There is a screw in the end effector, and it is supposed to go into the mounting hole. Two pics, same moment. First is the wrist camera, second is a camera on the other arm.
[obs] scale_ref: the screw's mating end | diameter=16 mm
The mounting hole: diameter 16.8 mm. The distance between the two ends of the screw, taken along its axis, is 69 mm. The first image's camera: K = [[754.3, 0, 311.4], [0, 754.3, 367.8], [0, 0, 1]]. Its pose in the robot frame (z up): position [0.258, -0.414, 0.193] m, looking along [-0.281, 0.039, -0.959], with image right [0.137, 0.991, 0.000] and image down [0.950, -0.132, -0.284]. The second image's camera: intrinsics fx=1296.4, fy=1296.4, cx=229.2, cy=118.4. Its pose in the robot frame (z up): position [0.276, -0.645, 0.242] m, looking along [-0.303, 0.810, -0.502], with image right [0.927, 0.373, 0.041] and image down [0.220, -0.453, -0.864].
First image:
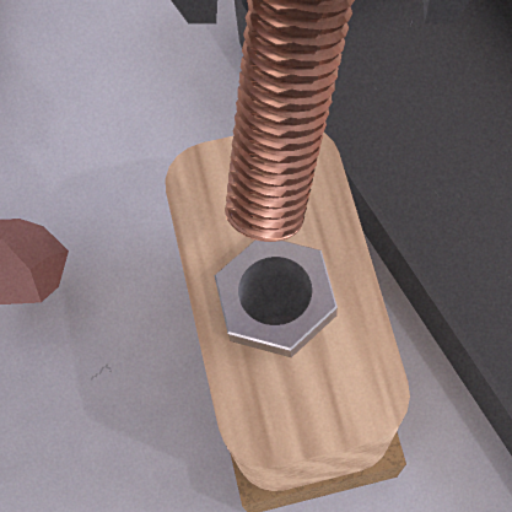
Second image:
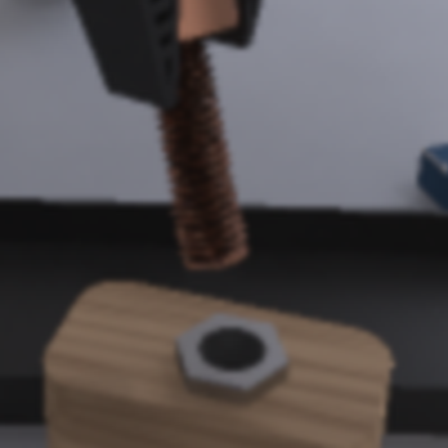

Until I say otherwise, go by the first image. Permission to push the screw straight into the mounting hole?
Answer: Not yet. Swing the screw's upper end 13° to the left and 19° toward the viewer, pivoting on its tip. Shift the screw 5.1 mm toward the viewer. Then slide it straight in.
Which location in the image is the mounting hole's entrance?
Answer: (275, 290)
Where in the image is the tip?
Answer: (264, 215)
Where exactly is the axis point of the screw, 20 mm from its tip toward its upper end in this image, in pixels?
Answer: (278, 129)
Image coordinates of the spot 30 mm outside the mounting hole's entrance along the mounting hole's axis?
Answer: (267, 229)
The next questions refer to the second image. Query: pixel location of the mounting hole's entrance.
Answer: (232, 348)
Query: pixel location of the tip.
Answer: (215, 258)
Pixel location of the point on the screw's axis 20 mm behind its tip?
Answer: (200, 177)
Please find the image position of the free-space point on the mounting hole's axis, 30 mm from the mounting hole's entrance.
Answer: (237, 249)
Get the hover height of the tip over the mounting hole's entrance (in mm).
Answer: 26.0
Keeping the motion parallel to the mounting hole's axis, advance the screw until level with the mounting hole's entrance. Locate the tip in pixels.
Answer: (212, 344)
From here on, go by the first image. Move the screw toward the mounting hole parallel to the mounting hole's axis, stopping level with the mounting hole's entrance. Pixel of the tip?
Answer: (271, 270)
